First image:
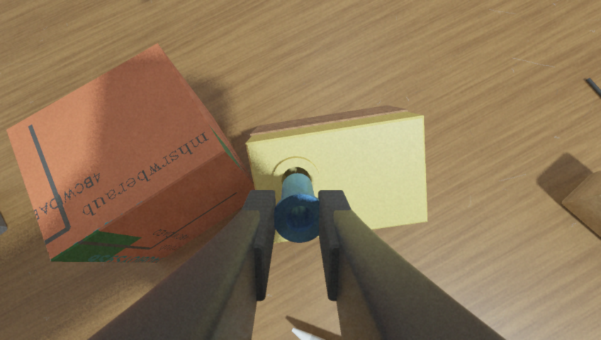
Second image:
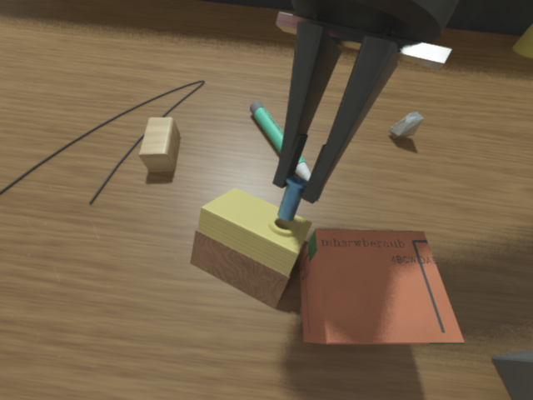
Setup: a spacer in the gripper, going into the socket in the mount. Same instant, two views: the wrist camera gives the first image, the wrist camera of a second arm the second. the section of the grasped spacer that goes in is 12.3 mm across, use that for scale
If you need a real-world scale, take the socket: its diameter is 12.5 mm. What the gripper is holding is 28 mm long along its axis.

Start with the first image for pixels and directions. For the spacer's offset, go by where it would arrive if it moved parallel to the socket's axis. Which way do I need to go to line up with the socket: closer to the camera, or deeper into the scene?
Closer to the camera.
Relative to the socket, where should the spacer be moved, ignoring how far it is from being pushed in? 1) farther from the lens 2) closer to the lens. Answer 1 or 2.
2
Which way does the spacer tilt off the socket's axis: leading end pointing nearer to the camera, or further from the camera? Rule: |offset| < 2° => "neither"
neither
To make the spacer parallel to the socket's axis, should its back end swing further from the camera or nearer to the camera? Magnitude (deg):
0.7° nearer
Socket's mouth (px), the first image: (296, 180)
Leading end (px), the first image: (297, 187)
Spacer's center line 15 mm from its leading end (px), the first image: (298, 202)
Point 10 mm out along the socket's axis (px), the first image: (296, 188)
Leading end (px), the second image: (285, 216)
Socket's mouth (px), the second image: (282, 224)
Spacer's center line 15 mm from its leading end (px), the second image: (291, 198)
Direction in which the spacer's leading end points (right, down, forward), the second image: [-0.27, 0.86, 0.43]
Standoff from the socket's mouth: 6.5 mm
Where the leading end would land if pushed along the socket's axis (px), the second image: (282, 223)
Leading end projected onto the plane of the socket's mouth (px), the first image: (297, 182)
